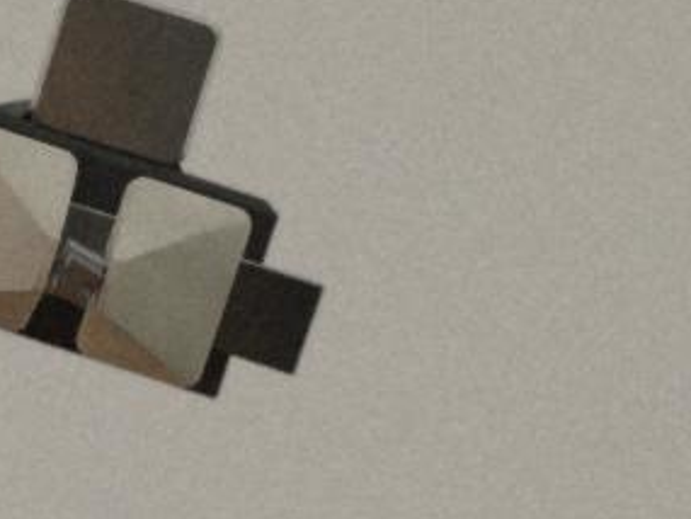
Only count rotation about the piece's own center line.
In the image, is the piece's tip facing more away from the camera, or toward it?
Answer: Toward
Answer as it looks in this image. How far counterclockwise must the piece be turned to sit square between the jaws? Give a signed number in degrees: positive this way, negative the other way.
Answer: 13
